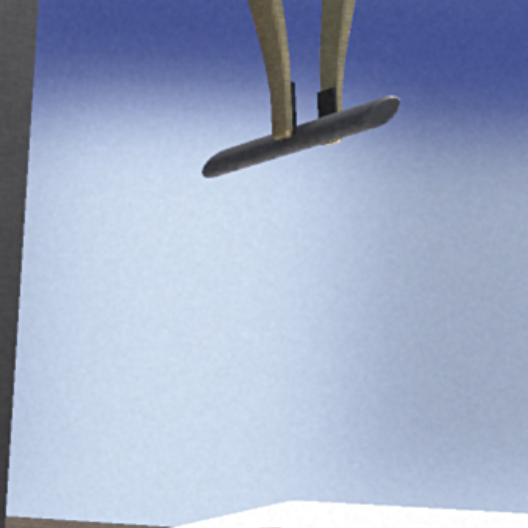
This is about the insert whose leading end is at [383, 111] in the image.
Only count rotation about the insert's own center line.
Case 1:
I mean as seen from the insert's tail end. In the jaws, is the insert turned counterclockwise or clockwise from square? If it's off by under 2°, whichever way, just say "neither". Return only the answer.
Clockwise
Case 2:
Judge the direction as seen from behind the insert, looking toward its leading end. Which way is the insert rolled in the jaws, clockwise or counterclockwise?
Clockwise
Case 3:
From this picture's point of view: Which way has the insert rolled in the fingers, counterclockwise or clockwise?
Counterclockwise
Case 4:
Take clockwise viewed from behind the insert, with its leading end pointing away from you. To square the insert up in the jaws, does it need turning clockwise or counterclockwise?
Counterclockwise
